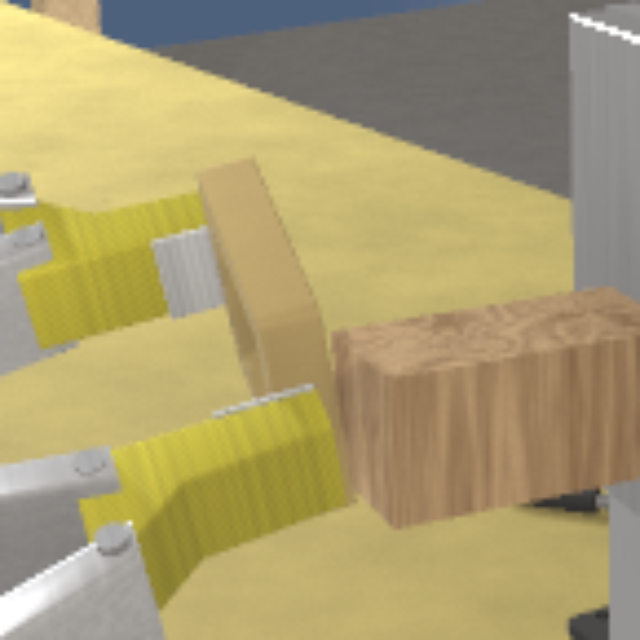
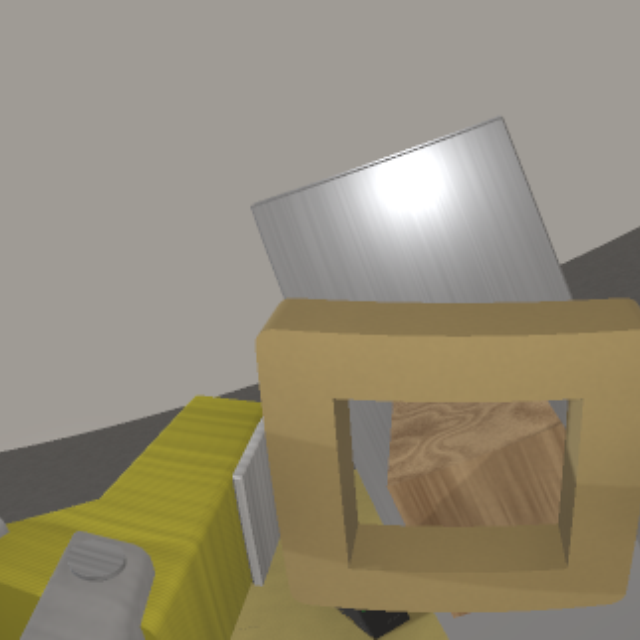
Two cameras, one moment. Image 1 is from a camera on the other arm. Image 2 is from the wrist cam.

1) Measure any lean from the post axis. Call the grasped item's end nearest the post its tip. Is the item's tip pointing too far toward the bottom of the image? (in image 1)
No
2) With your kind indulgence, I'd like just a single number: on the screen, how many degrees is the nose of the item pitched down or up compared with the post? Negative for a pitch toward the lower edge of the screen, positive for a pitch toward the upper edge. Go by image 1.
+7°
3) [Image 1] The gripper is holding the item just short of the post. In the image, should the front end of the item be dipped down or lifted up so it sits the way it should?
down
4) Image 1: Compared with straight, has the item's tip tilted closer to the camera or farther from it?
Closer to the camera.
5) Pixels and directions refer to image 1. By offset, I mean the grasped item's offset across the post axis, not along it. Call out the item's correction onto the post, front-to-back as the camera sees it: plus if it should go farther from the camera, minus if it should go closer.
+5 mm
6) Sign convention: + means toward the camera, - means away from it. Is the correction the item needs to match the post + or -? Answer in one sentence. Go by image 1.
The correction is -.
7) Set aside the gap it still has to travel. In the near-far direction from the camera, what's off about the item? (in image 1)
It's too near the camera.
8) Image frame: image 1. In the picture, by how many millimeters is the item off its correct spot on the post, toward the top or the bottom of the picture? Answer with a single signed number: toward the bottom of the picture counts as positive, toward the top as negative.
-17 mm
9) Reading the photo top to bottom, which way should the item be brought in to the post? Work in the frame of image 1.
Toward the bottom
